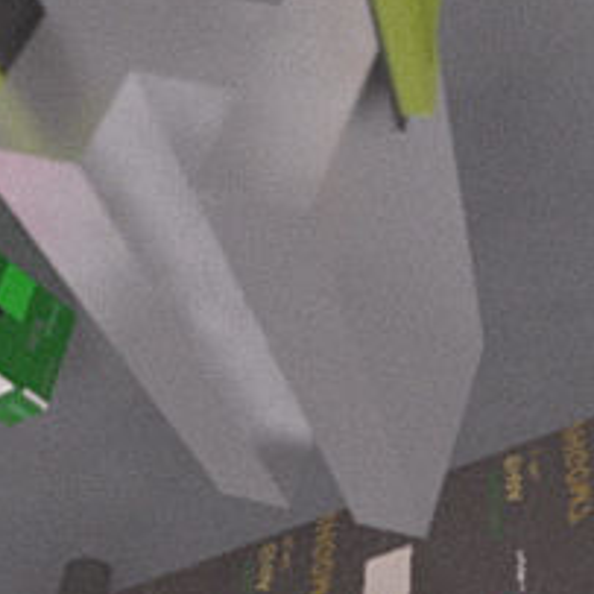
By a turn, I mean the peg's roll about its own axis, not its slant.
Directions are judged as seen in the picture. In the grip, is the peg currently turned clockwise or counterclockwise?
clockwise
